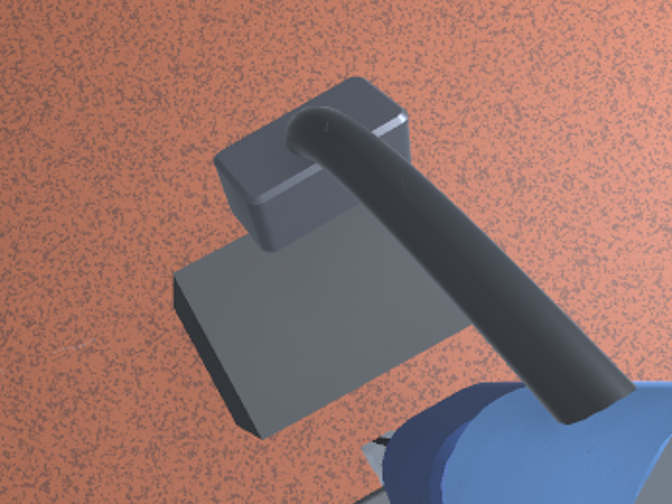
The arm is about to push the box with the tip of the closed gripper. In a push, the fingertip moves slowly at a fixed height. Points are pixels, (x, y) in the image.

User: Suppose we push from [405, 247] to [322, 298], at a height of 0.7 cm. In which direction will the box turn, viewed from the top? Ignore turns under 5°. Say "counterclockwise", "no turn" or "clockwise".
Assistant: no turn
